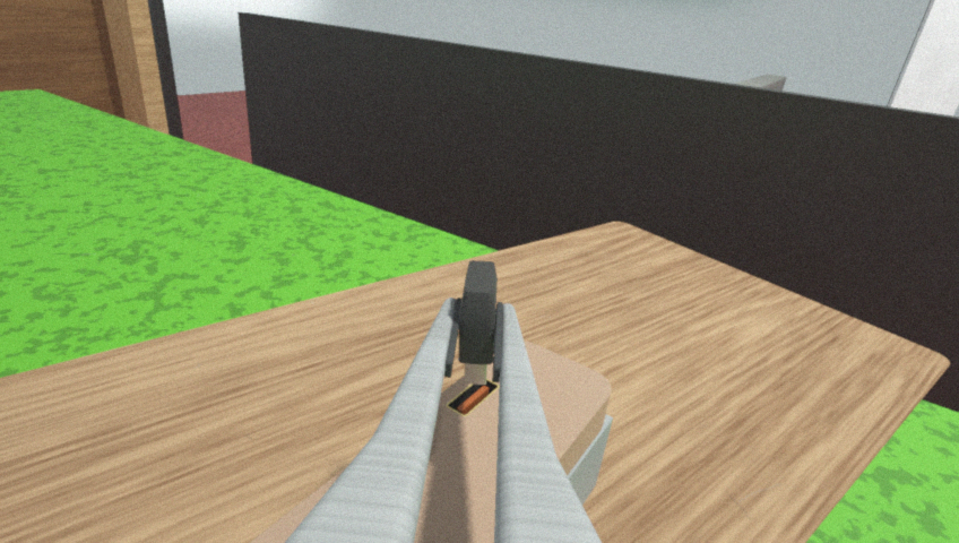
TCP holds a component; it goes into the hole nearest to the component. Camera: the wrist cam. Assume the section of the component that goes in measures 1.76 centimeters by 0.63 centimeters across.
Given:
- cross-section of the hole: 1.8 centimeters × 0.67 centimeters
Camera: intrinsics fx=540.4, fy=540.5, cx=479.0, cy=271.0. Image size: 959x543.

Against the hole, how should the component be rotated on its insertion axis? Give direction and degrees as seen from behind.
Clockwise 32°
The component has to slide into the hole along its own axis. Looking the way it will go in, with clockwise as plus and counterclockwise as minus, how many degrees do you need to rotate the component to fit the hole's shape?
+32°
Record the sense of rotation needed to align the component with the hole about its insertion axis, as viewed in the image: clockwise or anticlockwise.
clockwise
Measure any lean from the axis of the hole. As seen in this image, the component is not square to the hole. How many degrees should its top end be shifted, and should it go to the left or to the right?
3 degrees, to the right
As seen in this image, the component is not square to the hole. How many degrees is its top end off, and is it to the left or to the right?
3 degrees, to the left
